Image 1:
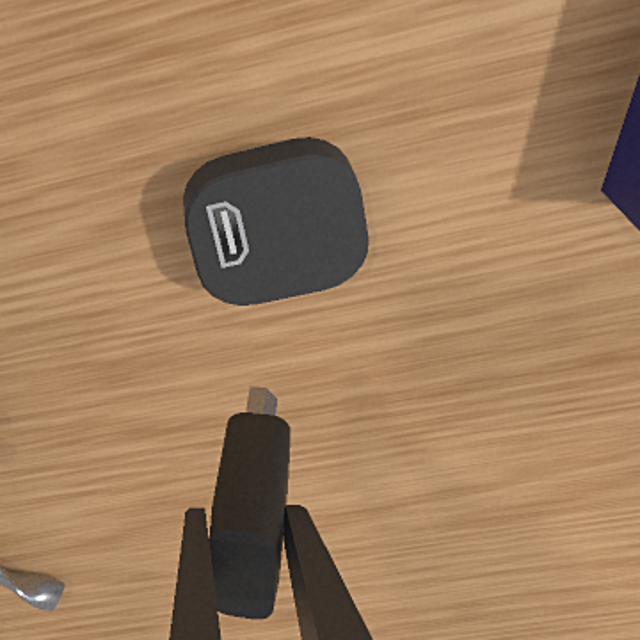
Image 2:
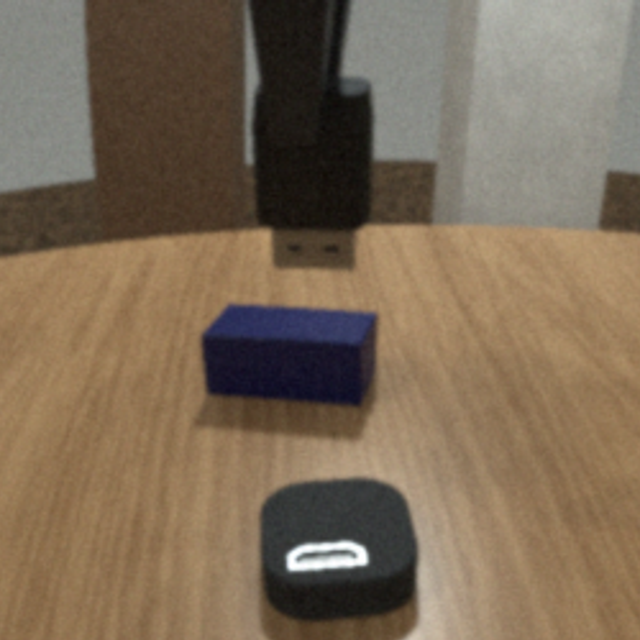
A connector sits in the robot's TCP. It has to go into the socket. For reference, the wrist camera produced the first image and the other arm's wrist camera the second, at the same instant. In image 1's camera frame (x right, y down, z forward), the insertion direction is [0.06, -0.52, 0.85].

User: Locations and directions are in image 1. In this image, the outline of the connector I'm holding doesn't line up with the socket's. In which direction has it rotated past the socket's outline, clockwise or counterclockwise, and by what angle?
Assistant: Clockwise, 12°.
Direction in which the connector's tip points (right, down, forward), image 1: [0.25, -0.52, 0.82]
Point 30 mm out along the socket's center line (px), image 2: (321, 436)
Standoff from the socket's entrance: 65.3 mm
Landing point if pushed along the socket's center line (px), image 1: (230, 231)
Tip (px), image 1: (262, 419)
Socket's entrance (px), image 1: (229, 234)
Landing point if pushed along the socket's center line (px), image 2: (323, 554)
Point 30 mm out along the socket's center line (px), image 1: (241, 307)
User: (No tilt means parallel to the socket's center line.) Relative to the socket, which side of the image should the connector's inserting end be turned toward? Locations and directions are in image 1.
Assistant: Left
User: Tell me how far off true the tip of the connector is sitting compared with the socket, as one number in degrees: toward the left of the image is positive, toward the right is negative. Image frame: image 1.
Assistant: -11°
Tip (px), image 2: (315, 263)
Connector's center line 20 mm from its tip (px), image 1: (251, 507)
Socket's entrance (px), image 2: (326, 555)
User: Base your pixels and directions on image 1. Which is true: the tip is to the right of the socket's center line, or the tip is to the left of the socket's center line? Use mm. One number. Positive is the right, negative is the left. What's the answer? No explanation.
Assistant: 0.5
